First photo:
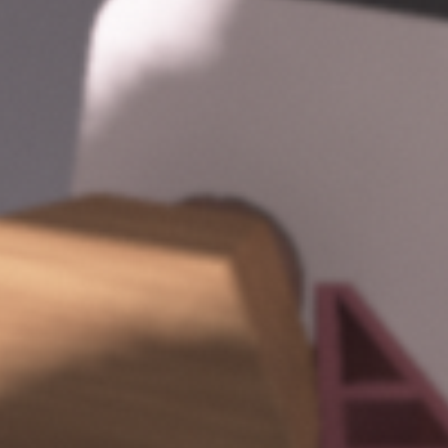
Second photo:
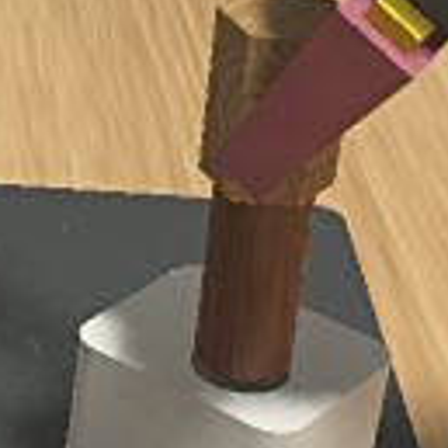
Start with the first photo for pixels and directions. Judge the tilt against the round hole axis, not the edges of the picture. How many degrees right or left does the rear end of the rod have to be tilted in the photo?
3° right.

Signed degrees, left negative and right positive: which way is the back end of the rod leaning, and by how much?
-3°

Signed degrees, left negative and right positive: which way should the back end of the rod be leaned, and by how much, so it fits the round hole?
+3°
